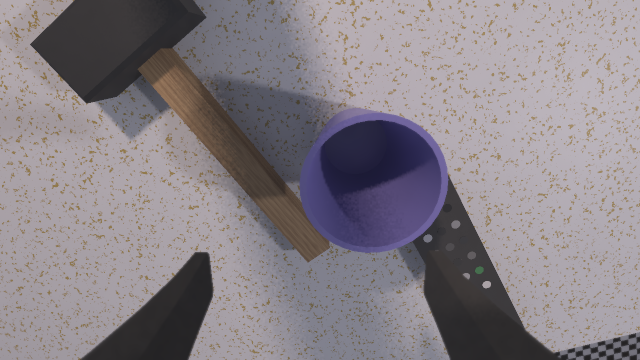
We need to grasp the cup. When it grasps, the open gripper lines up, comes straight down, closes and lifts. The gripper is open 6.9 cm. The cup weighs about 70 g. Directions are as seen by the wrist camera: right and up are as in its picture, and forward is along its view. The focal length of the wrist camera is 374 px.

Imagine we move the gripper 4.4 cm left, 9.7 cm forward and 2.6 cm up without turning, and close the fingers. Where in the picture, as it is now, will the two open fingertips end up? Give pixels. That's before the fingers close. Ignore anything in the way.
(184, 186) and (302, 186)

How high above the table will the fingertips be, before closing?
7.9 cm

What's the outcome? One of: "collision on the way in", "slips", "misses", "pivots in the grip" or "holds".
collision on the way in

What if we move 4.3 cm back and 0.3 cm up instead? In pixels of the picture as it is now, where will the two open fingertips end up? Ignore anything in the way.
(150, 309) and (484, 306)

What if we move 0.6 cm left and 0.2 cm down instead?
(193, 280) and (406, 278)

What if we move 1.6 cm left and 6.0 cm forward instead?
(214, 241) and (357, 240)
